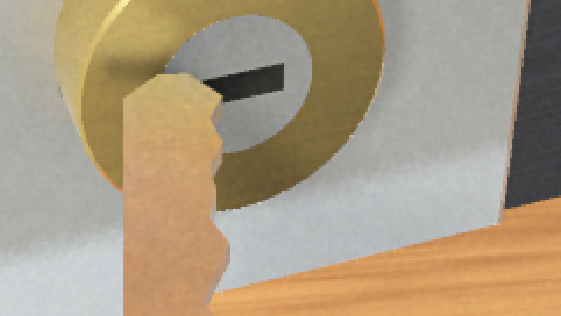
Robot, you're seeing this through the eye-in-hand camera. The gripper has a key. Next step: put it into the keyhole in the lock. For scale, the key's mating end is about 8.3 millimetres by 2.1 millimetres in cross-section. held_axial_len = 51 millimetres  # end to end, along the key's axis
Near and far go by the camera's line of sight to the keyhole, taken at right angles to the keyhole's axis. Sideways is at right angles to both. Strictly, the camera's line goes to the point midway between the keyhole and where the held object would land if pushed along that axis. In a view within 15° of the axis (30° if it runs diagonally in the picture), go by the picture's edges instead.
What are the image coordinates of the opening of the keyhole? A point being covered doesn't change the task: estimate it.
(235, 86)
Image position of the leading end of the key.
(173, 83)
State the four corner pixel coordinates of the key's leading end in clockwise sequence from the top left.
(158, 74), (187, 73), (187, 92), (158, 93)
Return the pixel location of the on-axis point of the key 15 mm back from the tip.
(177, 207)
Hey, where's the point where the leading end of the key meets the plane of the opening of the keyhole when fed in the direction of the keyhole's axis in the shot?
(167, 73)
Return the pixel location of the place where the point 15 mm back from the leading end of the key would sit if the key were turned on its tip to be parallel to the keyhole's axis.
(228, 187)
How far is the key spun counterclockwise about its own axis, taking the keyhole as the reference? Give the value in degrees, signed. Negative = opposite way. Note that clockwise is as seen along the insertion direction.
-1.9
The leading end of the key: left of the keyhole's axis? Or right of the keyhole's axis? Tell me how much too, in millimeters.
left, 4.6 mm
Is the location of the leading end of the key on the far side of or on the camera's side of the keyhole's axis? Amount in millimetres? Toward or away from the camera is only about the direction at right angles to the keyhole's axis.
camera's side, 4.9 mm
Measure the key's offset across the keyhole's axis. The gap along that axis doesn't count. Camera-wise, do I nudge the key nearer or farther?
farther
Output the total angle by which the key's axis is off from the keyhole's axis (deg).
16.5°
